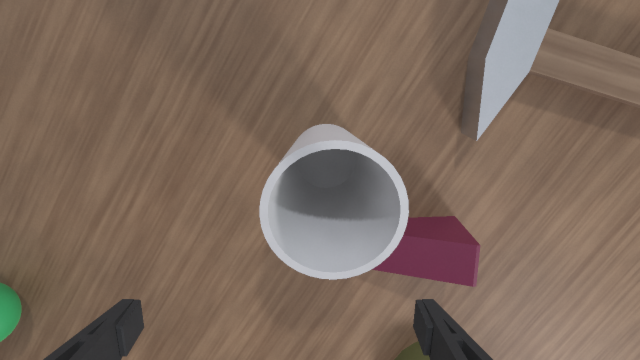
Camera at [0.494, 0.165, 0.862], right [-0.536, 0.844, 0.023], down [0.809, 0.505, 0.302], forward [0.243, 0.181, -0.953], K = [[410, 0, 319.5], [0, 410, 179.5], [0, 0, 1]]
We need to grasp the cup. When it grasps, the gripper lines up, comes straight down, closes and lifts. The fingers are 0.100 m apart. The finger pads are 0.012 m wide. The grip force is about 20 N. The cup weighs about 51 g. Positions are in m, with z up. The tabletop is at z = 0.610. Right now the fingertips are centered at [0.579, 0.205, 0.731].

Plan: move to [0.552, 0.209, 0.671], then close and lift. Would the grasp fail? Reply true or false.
false

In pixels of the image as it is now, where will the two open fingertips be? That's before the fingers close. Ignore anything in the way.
[221, 202] and [422, 203]

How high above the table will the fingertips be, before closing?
0.061 m

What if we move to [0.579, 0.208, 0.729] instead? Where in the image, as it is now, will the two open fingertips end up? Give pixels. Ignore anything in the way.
[153, 312] and [418, 312]

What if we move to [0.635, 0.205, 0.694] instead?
[123, 349] and [328, 349]
